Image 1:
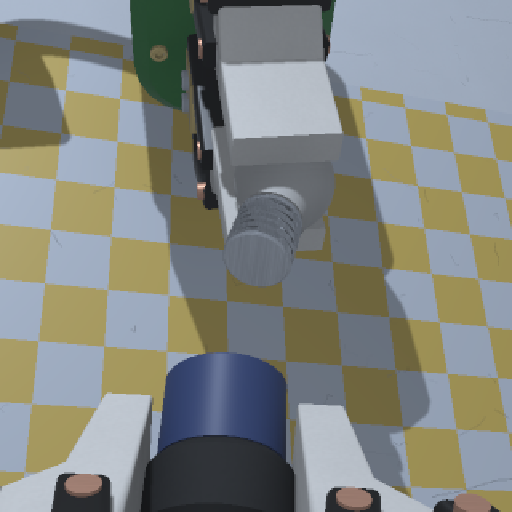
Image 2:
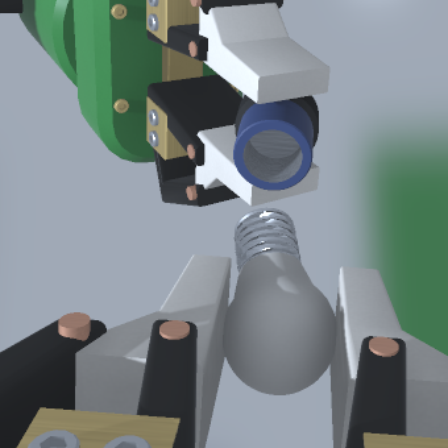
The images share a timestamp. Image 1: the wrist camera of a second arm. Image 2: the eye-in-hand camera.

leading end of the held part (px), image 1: x=255, y=261
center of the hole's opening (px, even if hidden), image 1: x=226, y=384
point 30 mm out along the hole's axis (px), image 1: x=234, y=250
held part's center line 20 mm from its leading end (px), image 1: x=276, y=204
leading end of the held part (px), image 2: x=263, y=228
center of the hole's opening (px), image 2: x=272, y=156
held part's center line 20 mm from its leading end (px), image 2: x=274, y=298
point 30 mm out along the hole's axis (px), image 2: x=263, y=218
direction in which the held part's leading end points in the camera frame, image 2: [-0.17, -0.58, 0.79]
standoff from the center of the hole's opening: 27.6 mm
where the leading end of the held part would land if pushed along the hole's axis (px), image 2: x=272, y=170
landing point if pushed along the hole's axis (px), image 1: x=250, y=385
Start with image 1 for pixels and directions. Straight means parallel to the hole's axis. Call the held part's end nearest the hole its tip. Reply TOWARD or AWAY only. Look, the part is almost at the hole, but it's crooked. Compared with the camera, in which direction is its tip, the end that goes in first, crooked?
TOWARD
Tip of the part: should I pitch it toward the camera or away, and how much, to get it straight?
Away, 12°
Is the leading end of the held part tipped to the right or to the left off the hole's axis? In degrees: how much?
11° left
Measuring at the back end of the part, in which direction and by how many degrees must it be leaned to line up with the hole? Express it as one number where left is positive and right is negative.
+11°
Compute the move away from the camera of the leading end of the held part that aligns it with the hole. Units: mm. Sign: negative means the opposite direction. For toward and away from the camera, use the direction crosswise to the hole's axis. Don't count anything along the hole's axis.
-0.2
